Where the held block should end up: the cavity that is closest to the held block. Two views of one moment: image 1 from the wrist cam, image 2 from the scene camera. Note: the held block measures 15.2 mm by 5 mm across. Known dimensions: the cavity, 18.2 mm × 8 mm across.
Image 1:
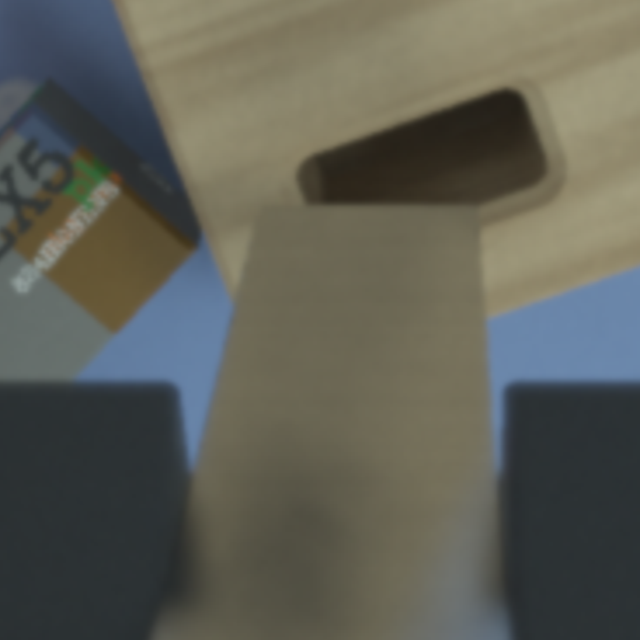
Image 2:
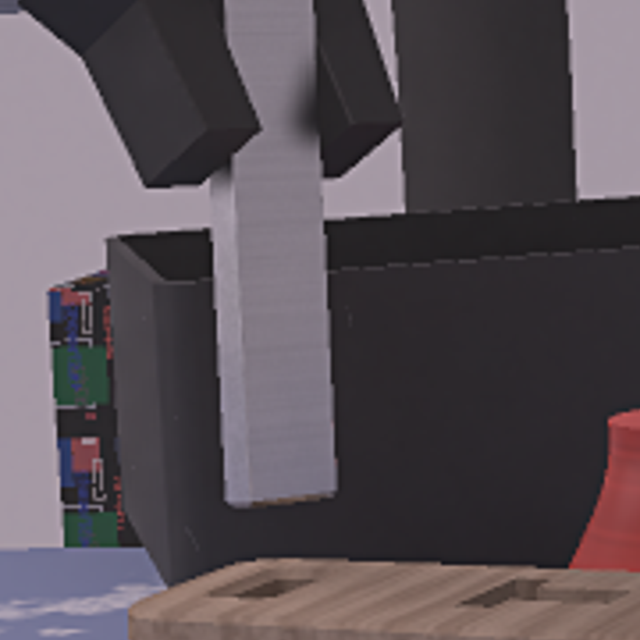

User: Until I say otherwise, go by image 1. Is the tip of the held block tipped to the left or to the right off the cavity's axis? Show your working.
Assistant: Tip at (368, 236)
50 mm back along its center line: (341, 566)
If it were straight, that would be at (398, 514)
The difference has a component of 57.0 px to the left
At about 21.25 px/mm, that's 57.0 / 21.25 = 2.7 mm
Its tail end leans asin(2.7 / 50) = 3° that way, so its tip points to the right
Final answer: right
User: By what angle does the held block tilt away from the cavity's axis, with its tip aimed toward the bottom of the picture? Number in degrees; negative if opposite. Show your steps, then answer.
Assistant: Tip at (368, 236)
50 mm back along its center line: (341, 566)
If it were straight, that would be at (398, 514)
The difference has a component of 51.3 px toward the bottom of the picture
At about 19.68 px/mm, that's 51.3 / 19.68 = 2.6 mm
Its tail end leans asin(2.6 / 50) = 3° that way, so its tip points toward the top of the picture
Final answer: -3
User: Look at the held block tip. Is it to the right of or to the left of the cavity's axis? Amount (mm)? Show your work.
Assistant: Tip at (368, 236), cavity at (423, 175)
Gap along the axis ≈ 9.8 mm
Pushed straight in, it lands at (364, 201)
Its miss has a component of 58.6 px to the left
Scale that way ≈ 13.46 px/mm
Offset = 58.6 / 13.46 = 4.4 mm
Final answer: left, 4.4 mm
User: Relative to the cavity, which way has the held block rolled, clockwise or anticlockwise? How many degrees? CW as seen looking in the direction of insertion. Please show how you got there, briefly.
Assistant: Across its tip, its midline runs from (264, 236) to (472, 236)
Matched to the cavity, that would run from (271, 268) to (466, 203)
So it's rolled about 19° clockwise
Final answer: clockwise, 19°
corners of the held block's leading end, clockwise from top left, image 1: (263, 206), (472, 206), (472, 265), (265, 265)
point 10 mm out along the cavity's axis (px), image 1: (431, 208)
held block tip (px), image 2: (281, 502)
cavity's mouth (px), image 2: (271, 582)
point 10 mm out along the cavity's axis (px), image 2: (267, 506)
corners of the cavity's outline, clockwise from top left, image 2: (210, 594), (277, 568), (331, 570), (265, 597)
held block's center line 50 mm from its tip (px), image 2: (262, 114)
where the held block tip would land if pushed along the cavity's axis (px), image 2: (286, 575)
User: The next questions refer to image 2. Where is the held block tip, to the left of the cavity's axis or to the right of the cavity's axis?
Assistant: right
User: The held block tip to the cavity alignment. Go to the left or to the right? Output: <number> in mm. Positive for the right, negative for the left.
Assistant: -1.9
